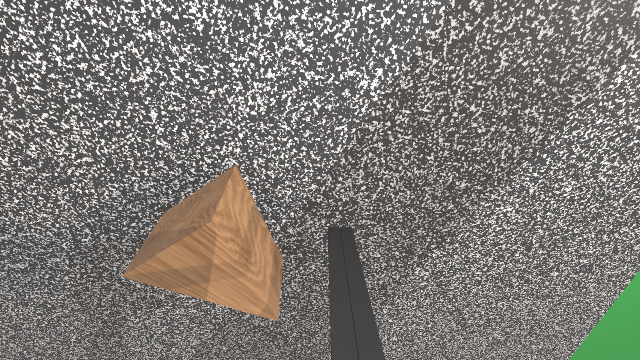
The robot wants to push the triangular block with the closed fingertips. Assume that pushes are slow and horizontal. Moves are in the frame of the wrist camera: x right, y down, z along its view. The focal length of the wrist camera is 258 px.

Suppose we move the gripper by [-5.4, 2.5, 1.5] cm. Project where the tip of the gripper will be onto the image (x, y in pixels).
[218, 280]

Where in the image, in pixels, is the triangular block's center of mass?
[221, 244]

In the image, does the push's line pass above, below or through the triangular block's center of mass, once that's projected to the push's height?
Below it

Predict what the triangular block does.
It slides, and turns clockwise by about 45° (seen from above).
